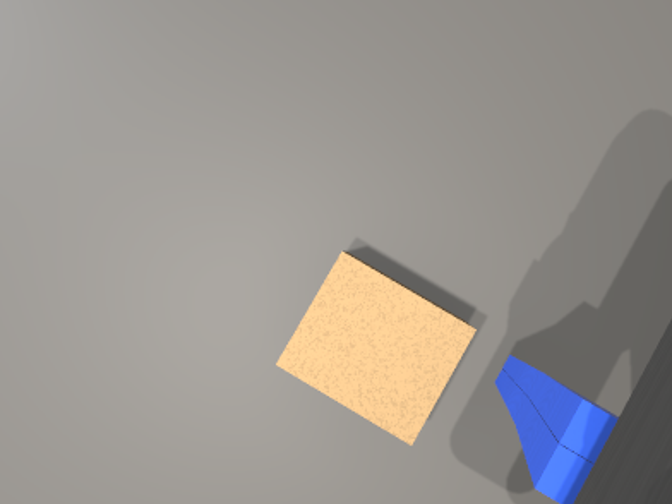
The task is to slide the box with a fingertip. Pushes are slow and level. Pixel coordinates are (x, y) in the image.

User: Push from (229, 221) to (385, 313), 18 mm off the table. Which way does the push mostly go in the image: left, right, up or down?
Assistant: right

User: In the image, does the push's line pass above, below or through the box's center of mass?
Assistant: Above it

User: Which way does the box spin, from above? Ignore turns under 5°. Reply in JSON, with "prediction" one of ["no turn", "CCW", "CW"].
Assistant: {"prediction": "CW"}
